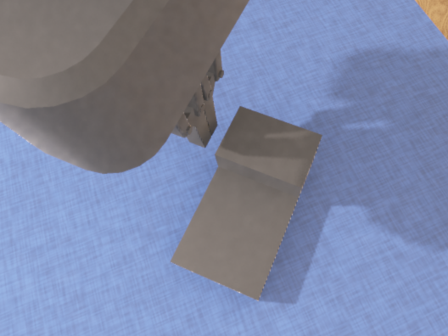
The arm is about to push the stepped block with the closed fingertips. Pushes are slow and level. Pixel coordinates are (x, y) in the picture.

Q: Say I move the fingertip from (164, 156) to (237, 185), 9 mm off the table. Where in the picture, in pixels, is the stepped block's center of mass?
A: (254, 191)

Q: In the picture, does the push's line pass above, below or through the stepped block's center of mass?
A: Through it

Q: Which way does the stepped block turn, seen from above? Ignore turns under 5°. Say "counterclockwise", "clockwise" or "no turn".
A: no turn
